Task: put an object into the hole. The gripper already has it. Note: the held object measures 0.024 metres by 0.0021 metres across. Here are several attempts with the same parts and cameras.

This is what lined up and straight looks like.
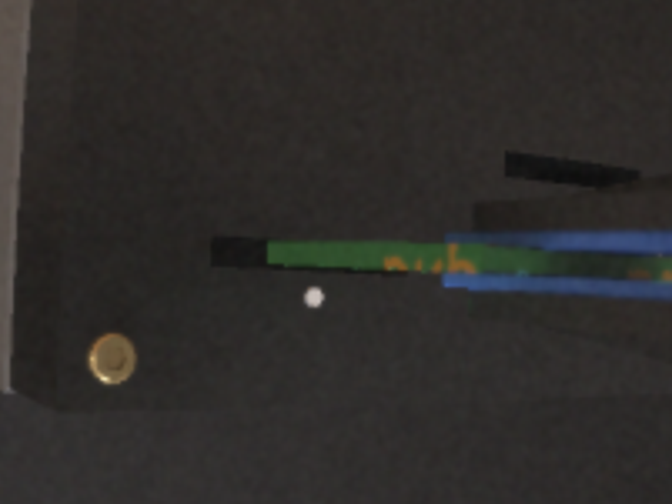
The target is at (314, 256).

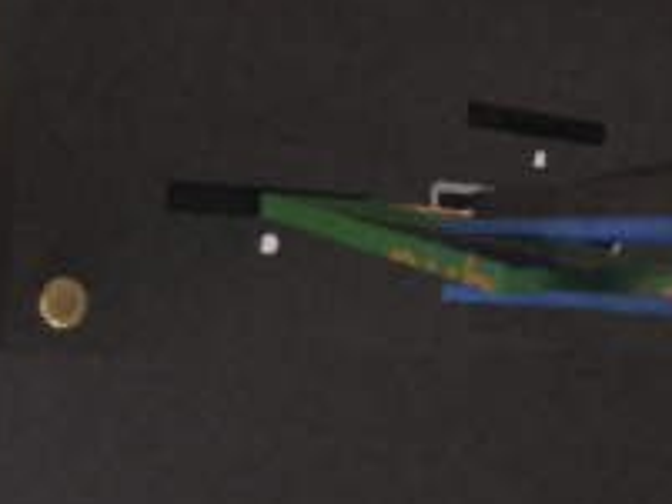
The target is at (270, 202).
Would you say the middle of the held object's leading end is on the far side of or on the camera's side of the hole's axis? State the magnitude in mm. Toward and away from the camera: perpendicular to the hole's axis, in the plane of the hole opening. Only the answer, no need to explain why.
far side, 3 mm

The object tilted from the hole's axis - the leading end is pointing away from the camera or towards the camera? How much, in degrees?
towards, 3.4°

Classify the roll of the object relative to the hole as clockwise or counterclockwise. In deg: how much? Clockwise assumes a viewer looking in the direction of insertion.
clockwise, 0.3°
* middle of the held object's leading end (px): (360, 211)
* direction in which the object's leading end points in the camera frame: [-0.51, -0.21, 0.84]

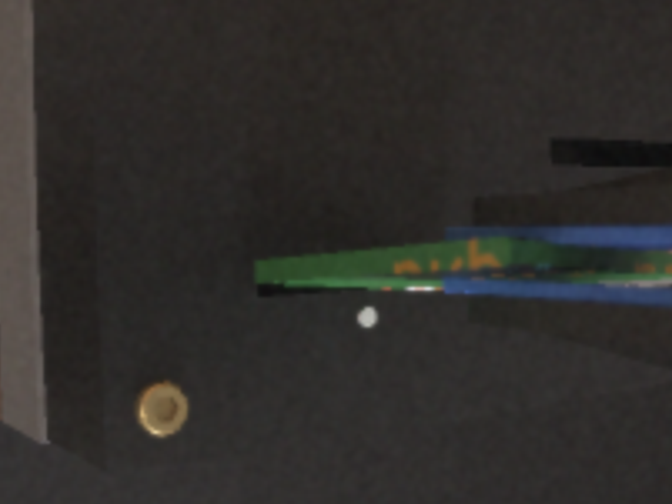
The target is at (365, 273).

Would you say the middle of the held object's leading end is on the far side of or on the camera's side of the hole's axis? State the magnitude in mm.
camera's side, 2 mm

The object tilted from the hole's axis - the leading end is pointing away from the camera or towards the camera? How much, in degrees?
towards, 4.9°

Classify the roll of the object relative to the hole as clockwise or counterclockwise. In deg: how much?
clockwise, 5.2°
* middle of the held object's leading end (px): (354, 276)
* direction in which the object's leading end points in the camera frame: [-0.54, 0.06, 0.84]

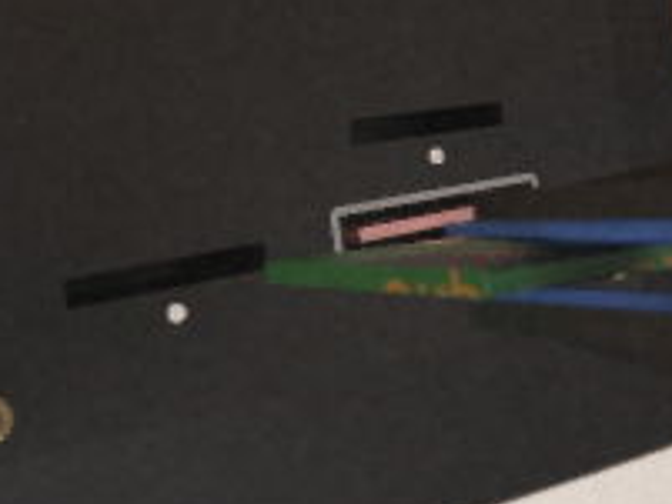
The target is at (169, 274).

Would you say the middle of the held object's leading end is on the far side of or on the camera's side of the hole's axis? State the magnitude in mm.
far side, 12 mm

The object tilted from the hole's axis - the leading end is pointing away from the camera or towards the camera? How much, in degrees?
0.0°

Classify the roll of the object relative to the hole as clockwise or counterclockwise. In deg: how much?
clockwise, 4.0°
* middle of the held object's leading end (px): (369, 258)
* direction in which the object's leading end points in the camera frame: [-0.45, -0.01, 0.89]

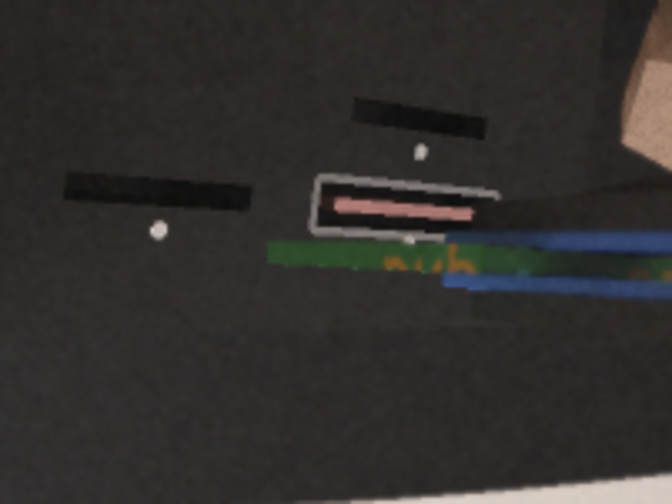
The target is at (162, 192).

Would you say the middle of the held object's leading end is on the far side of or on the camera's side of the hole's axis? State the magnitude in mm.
far side, 9 mm

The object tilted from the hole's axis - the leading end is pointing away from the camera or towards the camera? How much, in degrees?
away, 7.9°

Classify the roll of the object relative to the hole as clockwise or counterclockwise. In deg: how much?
clockwise, 0.3°
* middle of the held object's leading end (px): (371, 258)
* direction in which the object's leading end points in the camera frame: [-0.44, -0.02, 0.90]

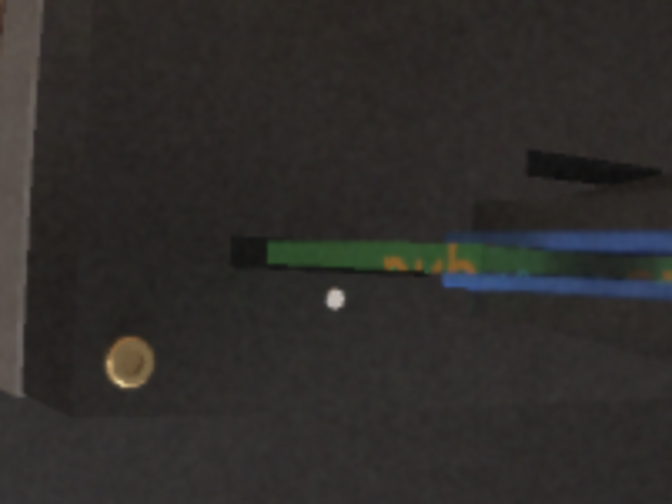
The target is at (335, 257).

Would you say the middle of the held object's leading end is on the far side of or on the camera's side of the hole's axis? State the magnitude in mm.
0 mm

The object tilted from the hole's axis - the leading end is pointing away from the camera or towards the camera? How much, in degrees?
0.0°

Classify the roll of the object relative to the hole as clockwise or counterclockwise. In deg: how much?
0.0°
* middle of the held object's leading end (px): (371, 258)
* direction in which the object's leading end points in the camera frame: [-0.44, -0.02, 0.90]

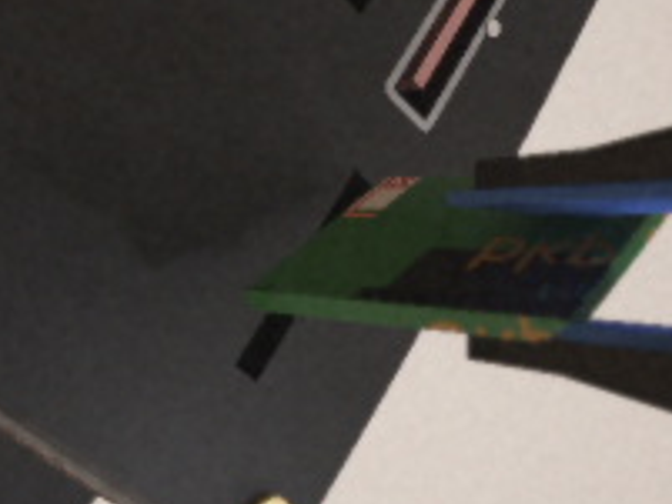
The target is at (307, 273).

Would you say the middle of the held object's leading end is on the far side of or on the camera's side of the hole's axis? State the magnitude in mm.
camera's side, 3 mm

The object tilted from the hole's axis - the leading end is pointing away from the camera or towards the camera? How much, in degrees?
towards, 15.2°

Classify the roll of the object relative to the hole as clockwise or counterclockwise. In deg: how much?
clockwise, 26.5°
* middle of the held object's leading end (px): (323, 238)
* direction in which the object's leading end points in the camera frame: [-0.71, -0.05, 0.70]

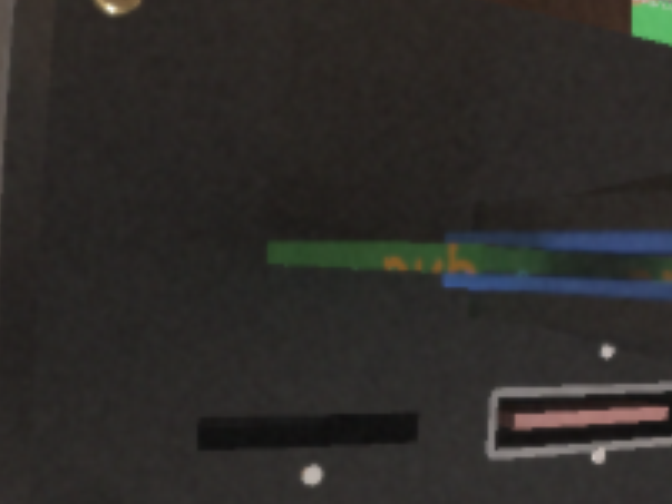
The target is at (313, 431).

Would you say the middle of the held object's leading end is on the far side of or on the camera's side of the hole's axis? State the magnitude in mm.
far side, 2 mm

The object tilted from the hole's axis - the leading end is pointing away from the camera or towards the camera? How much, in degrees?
towards, 2.0°

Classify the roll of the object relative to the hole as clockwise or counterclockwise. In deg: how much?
0.0°
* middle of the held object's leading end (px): (371, 258)
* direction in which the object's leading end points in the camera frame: [-0.44, -0.02, 0.90]
